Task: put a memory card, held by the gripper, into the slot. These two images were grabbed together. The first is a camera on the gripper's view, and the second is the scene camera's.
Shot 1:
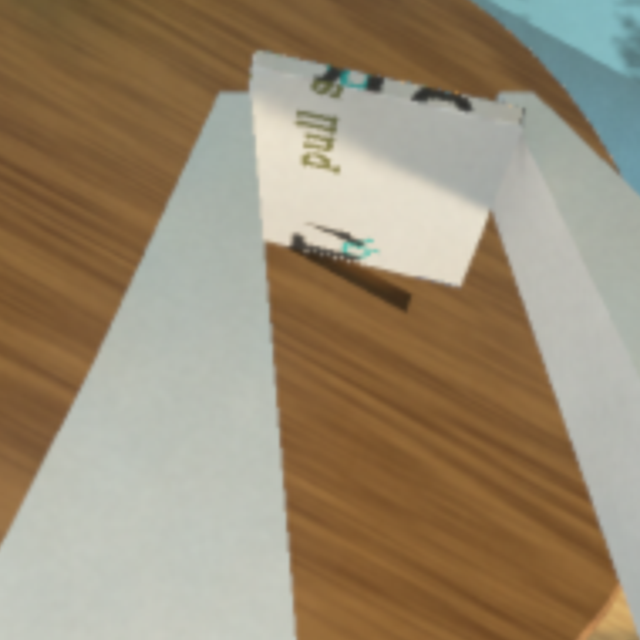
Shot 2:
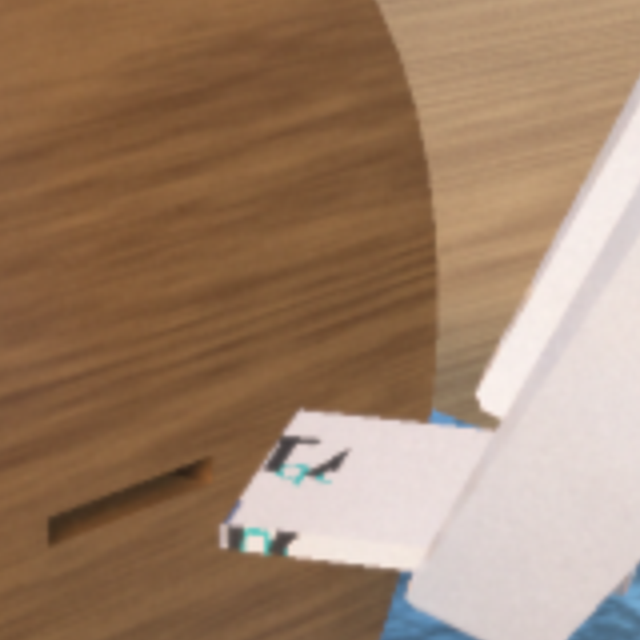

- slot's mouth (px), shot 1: [320, 255]
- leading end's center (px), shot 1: [350, 252]
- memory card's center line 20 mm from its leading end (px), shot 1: [371, 157]
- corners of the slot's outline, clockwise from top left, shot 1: [234, 197], [412, 294], [406, 313], [226, 215]
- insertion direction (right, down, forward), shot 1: [-0.28, 0.48, 0.83]
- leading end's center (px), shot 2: [260, 476]
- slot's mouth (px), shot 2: [132, 499]
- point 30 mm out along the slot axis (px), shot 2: [443, 570]
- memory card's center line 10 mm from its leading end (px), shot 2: [380, 490]
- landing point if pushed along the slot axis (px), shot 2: [133, 449]
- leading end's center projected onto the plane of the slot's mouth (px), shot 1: [309, 287]
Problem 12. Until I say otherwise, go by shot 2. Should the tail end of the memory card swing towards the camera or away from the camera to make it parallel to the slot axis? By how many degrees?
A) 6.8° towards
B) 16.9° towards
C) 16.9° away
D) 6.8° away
B
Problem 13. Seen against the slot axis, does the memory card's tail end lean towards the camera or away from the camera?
away
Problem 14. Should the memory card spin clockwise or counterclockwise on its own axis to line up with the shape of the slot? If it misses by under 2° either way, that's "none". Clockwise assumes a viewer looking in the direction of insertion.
clockwise
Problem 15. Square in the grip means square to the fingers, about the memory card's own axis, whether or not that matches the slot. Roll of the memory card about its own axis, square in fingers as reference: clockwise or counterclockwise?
clockwise
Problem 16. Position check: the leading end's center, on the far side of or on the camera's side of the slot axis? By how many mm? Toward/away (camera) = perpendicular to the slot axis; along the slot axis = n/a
2 mm to the camera's side
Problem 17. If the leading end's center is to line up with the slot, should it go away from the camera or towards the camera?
away
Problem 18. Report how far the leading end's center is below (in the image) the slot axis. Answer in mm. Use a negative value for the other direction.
-4
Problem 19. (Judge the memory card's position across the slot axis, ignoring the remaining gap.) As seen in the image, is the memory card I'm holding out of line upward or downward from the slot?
upward
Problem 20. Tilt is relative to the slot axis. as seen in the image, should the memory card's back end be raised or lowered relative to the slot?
it should be lowered.
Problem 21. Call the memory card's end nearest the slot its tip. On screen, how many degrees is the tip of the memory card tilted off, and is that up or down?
5.8°, down
